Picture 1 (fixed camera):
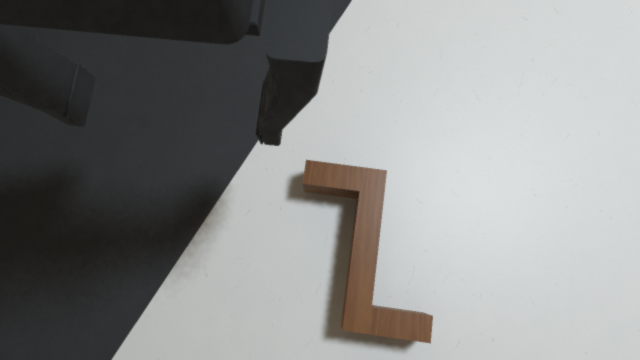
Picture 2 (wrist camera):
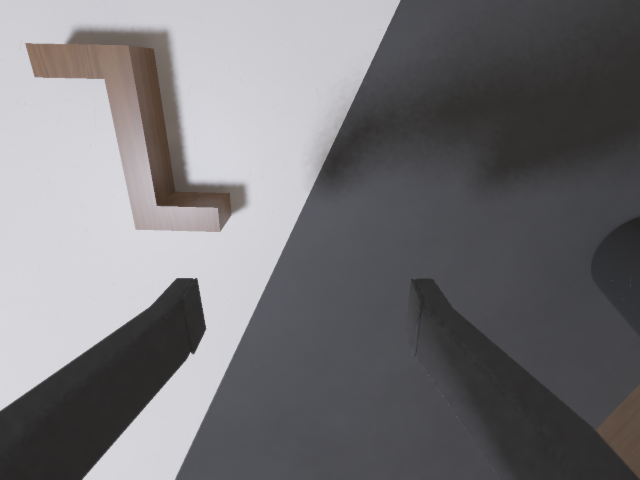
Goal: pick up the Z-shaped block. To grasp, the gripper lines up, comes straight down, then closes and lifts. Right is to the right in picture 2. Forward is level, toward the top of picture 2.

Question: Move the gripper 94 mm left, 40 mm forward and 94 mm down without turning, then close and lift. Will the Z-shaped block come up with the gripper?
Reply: Yes.

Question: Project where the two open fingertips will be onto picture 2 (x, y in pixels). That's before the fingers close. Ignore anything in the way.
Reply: (85, 151) and (221, 150)

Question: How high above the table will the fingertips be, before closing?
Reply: 12 mm

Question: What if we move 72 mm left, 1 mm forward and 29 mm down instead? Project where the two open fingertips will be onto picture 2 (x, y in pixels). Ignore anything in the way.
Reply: (69, 263) and (239, 264)

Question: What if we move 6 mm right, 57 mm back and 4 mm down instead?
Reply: (234, 401) and (406, 404)
